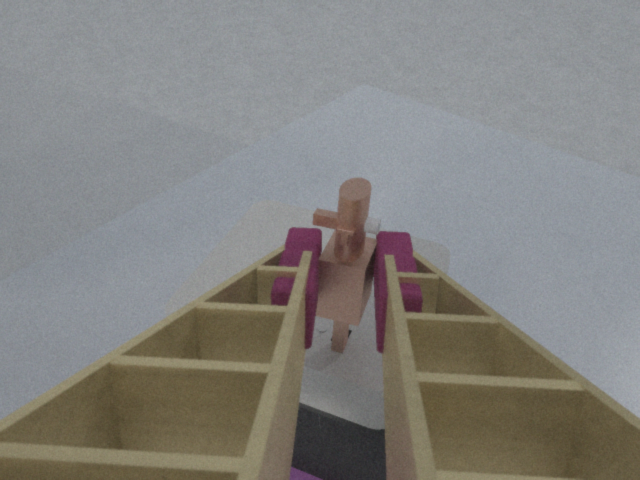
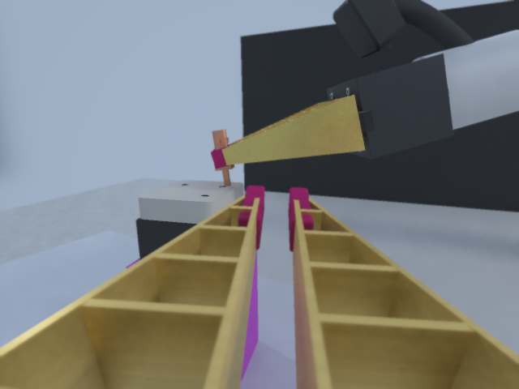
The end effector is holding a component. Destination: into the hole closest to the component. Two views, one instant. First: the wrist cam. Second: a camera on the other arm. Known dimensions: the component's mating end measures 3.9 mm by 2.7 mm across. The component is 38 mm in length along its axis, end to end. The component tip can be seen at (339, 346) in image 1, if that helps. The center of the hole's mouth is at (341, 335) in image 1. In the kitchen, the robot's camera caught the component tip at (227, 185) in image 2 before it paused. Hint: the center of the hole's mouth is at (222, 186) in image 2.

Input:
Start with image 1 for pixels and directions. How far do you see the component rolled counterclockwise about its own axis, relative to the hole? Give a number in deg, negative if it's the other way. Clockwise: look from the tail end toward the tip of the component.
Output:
6.0

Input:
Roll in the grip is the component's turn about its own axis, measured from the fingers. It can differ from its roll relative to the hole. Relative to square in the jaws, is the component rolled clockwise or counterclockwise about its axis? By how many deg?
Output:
13.1 degrees clockwise

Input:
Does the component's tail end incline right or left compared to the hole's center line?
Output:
right

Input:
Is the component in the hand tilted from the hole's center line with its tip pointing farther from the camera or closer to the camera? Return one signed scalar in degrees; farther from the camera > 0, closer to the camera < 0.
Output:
-7.1

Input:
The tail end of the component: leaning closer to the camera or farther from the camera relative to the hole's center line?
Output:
farther

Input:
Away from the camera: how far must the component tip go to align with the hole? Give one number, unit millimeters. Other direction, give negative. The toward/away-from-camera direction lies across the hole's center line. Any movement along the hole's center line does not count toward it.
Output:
3.5

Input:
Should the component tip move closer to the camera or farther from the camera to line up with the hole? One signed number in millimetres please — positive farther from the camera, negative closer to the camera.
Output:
3.5

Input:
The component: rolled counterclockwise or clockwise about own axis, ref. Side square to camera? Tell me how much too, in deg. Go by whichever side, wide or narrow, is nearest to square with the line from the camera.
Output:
11.3 degrees clockwise

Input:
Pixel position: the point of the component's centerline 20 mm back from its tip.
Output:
(346, 271)

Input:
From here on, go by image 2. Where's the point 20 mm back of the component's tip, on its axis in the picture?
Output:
(223, 157)

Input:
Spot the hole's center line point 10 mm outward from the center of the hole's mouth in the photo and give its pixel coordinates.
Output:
(222, 172)

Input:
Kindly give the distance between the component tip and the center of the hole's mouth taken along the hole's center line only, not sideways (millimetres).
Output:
0.4

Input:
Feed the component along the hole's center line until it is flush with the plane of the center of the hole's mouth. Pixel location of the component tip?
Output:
(227, 186)

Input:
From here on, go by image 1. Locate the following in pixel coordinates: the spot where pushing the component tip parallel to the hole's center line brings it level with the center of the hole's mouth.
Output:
(339, 347)
